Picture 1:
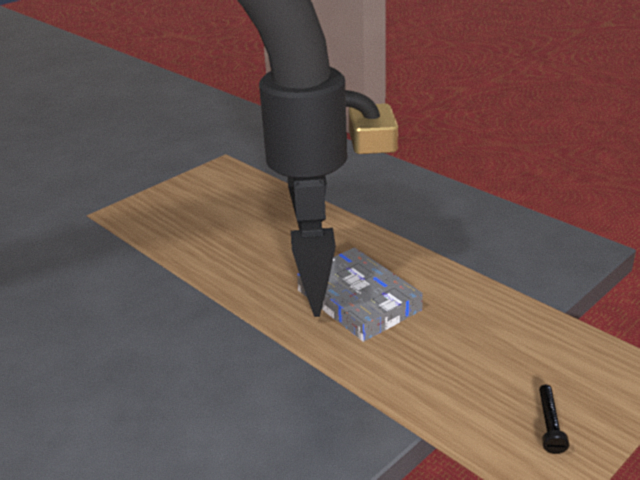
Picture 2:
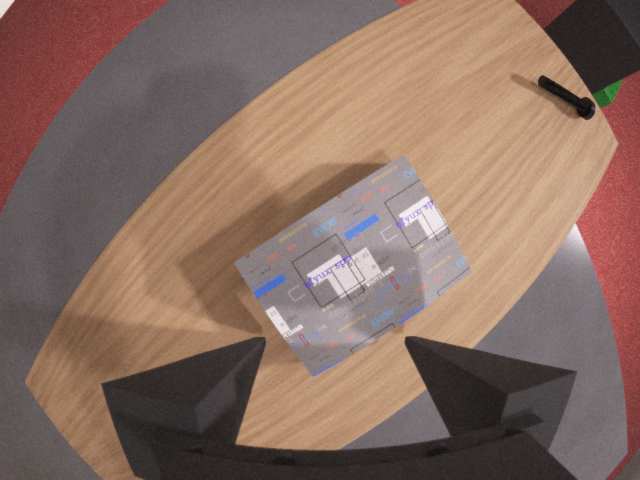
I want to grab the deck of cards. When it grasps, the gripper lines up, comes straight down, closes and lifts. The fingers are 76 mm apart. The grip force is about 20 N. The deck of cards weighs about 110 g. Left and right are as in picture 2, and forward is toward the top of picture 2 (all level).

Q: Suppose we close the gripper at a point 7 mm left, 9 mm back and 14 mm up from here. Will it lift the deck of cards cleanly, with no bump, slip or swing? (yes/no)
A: no
